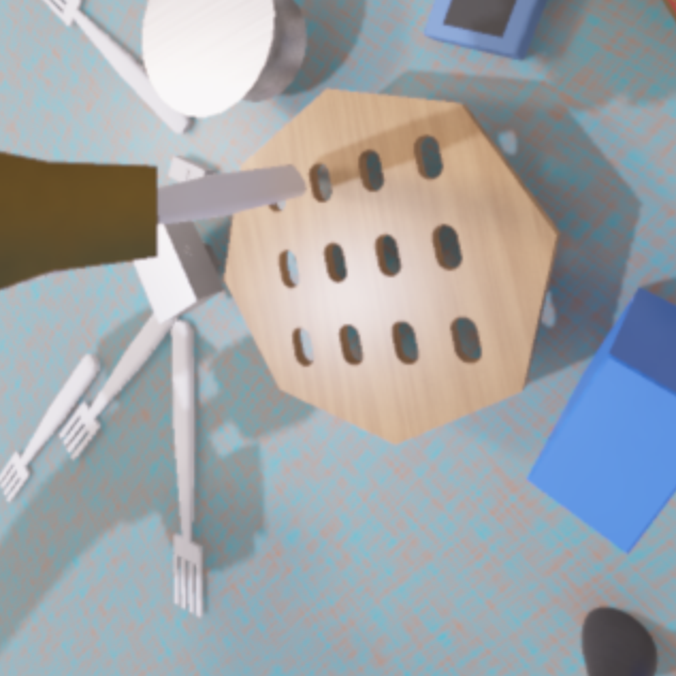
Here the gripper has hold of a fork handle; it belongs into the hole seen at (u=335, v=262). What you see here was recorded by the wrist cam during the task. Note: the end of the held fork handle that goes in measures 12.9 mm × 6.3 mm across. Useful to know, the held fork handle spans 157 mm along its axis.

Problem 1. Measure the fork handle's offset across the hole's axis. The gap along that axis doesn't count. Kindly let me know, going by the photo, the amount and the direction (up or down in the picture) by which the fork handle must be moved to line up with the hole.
Down, 33.0 mm
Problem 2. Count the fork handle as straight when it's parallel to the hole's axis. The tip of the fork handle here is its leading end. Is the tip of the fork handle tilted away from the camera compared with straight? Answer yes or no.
yes
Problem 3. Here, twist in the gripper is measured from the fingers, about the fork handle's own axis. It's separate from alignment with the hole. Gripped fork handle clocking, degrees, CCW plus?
+28.8°
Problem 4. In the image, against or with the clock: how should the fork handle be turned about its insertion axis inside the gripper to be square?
with the clock
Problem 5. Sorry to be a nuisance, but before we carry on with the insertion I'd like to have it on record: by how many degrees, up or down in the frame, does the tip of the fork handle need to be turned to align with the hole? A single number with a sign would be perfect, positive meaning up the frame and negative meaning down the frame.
-4.8°
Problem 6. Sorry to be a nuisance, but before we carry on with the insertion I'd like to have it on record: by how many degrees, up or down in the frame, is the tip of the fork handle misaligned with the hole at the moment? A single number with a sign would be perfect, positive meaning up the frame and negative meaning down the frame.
+4.8°
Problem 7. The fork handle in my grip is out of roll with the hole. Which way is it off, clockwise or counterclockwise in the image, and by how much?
Counterclockwise, by 19.0°.
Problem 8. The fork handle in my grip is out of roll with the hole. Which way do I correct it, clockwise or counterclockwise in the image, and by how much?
Clockwise, by 19.0°.
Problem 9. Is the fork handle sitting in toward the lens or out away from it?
out
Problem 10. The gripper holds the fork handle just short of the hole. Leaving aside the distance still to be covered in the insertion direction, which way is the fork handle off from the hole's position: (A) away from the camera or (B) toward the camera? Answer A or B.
A
